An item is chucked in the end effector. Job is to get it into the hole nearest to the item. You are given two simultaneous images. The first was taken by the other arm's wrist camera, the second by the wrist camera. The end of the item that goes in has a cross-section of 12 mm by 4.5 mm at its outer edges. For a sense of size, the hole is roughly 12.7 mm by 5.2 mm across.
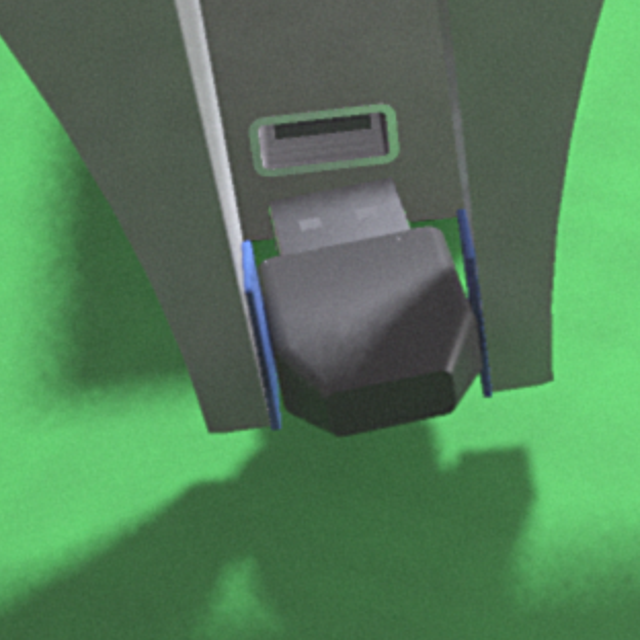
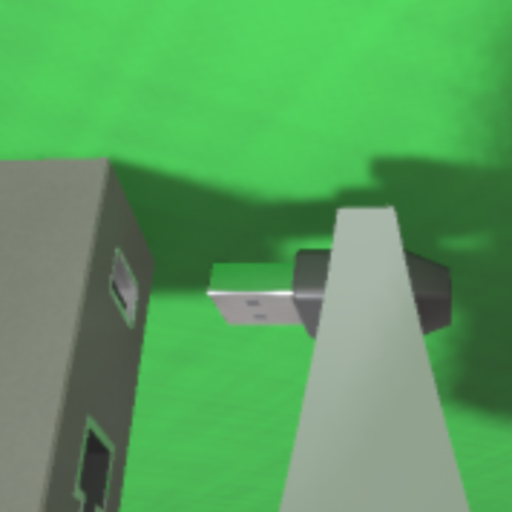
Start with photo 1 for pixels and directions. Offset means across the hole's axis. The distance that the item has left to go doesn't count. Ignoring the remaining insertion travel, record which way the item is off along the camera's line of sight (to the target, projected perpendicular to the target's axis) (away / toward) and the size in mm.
Toward, 1 mm

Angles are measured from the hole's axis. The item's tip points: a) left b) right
a

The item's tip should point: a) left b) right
b

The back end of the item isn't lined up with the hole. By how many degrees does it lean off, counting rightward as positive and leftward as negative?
+5°

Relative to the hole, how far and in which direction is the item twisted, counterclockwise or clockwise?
It's twisted 2° counterclockwise.

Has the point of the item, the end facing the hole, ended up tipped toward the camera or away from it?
Away from it

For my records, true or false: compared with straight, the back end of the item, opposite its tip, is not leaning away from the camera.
True

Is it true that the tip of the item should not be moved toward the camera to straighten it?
No
